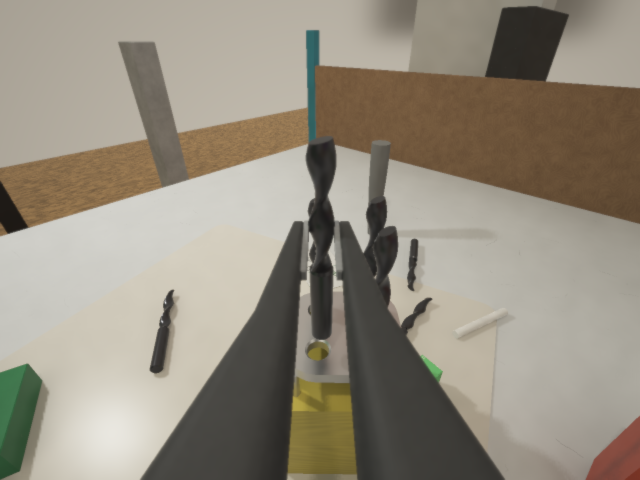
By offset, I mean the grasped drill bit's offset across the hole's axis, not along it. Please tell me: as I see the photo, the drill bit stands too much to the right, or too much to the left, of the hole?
Too much to the right
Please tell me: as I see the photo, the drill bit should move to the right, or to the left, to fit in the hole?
To the left
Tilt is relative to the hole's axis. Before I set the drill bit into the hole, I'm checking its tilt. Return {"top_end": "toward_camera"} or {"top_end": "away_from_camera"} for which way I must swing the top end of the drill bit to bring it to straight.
{"top_end": "away_from_camera"}
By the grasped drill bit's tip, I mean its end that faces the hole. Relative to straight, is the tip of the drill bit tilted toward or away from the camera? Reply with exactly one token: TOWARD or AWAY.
AWAY
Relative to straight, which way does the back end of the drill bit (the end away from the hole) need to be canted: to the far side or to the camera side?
Far side
